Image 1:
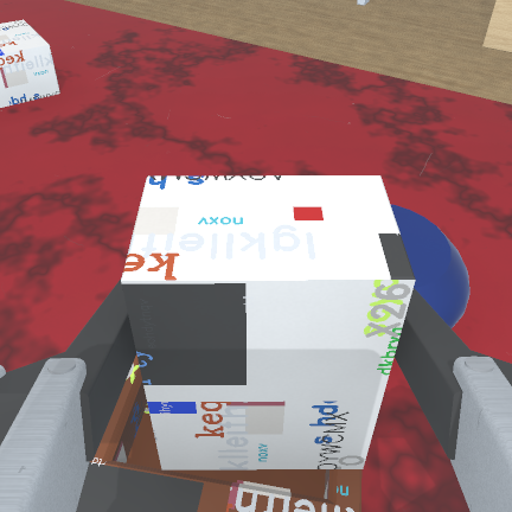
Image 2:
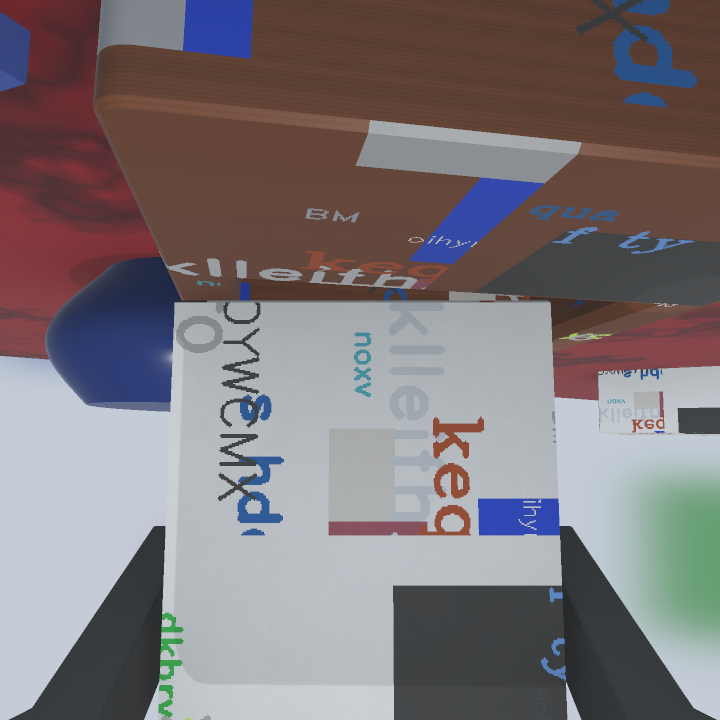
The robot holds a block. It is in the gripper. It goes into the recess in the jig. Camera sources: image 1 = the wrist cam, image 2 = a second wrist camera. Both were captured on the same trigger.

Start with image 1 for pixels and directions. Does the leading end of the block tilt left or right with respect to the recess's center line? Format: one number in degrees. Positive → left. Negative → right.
-1

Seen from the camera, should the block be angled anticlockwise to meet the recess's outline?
No

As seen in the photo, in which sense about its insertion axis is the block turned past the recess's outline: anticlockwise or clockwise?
anticlockwise

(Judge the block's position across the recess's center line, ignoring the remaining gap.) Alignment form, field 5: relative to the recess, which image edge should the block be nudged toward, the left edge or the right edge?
Left edge

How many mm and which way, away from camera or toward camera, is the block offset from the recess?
1 mm toward the camera.

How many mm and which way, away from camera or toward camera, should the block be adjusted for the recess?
1 mm away from the camera.
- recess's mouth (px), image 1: (231, 411)
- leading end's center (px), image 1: (261, 413)
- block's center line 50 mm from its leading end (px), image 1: (264, 299)
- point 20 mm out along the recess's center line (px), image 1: (231, 371)
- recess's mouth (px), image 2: (413, 320)
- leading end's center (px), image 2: (362, 322)
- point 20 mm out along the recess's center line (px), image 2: (412, 435)
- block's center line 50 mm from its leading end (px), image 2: (362, 625)
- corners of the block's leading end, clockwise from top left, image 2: (174, 299), (550, 299), (501, 338), (223, 338)
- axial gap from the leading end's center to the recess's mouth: 1 mm
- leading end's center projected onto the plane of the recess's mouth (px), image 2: (362, 317)
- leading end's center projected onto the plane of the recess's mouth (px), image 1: (261, 415)
